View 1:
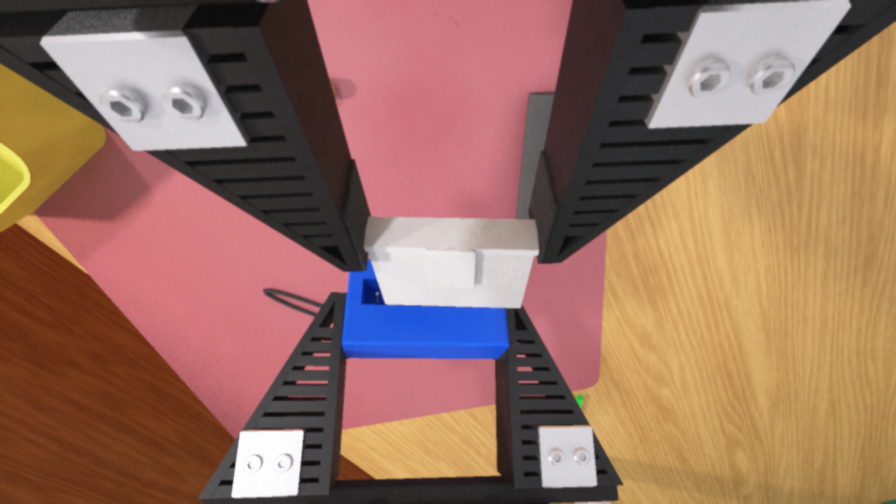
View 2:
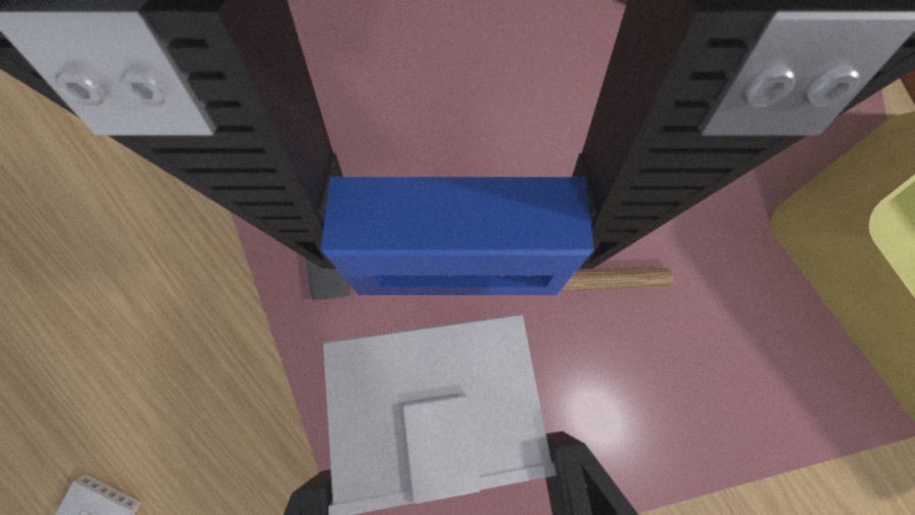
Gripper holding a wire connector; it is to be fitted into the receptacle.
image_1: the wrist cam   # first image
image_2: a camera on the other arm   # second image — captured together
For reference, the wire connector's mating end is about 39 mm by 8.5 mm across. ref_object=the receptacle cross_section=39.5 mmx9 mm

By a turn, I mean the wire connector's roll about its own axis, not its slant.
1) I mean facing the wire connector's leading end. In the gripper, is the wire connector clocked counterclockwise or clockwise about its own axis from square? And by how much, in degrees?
4 degrees counterclockwise
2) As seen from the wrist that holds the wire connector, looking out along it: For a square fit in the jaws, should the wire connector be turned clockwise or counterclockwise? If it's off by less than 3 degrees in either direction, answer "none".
Counterclockwise
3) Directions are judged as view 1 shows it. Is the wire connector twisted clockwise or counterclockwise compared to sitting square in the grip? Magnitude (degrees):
4 degrees clockwise
